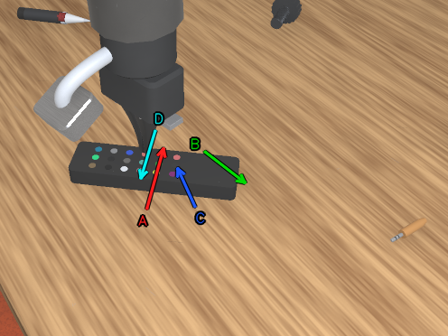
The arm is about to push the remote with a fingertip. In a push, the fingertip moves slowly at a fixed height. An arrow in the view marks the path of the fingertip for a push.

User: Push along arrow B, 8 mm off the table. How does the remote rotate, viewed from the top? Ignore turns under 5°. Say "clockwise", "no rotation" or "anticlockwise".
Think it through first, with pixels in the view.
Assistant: The push goes from [205, 151] to [244, 182].
In the view, it goes mostly right.
The center of mass is at [155, 170].
The push's line passes above the center of mass.
Pushing right, above the center of mass, turns it clockwise.
Answer: clockwise
